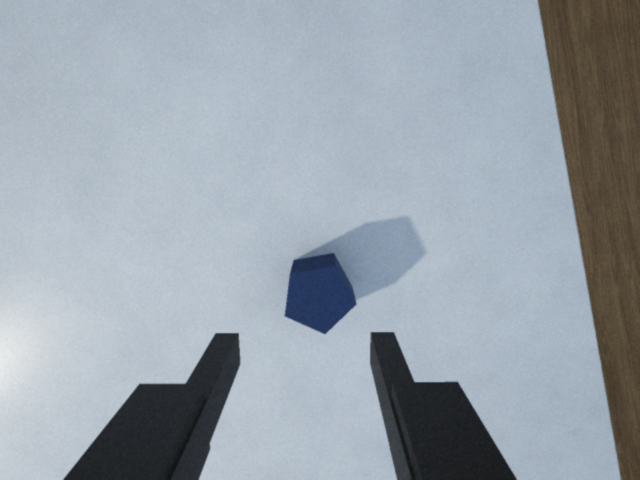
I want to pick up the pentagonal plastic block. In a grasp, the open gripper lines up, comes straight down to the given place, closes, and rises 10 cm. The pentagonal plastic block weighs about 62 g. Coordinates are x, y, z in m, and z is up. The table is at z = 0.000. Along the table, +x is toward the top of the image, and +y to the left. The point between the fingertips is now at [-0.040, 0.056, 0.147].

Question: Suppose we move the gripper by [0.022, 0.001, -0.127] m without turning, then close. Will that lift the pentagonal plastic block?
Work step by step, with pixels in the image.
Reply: Open fingertips: [274, 232] and [347, 232]
Their height above the table: 0.021 m
Way in: clear.
Between the pads: nothing. They close 0.014 m to the side of it.
Answer: No.

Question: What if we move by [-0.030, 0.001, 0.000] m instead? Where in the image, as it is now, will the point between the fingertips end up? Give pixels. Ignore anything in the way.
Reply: [303, 407]

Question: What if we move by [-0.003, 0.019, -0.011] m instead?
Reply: [263, 338]
